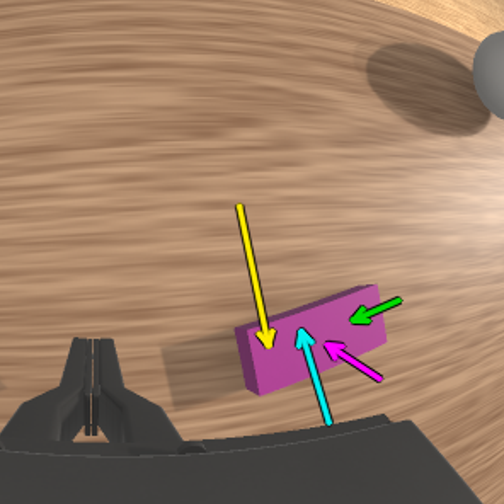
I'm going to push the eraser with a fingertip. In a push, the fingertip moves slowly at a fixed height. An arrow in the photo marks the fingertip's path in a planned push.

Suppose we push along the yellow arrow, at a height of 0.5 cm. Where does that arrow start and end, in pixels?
From (239, 205) to (268, 345)

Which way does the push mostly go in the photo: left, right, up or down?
down

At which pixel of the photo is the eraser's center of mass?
(316, 336)

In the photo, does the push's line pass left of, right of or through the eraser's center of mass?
Left of it

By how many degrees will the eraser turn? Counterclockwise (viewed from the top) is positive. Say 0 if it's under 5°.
33
